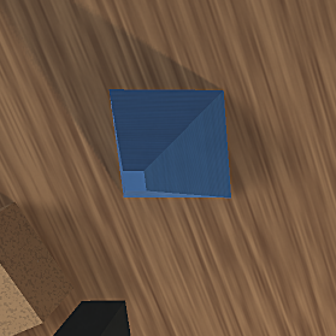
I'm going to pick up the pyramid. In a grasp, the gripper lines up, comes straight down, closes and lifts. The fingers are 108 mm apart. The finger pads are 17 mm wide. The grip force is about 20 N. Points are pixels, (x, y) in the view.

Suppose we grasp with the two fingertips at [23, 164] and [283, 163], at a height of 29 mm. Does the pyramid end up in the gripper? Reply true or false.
true
